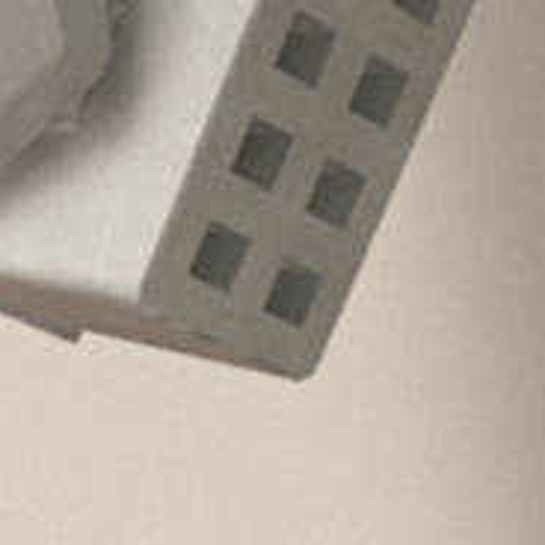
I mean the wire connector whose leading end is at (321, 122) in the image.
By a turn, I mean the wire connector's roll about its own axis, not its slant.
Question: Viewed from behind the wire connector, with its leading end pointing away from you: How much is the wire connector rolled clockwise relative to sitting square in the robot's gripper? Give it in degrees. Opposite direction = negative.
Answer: -14.0
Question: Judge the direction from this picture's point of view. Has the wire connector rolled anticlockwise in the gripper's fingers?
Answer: No
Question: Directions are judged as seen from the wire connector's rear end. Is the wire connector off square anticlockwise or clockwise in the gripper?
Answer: Anticlockwise
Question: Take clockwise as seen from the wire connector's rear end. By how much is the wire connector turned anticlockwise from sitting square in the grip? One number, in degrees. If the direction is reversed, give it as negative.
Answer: +14.0
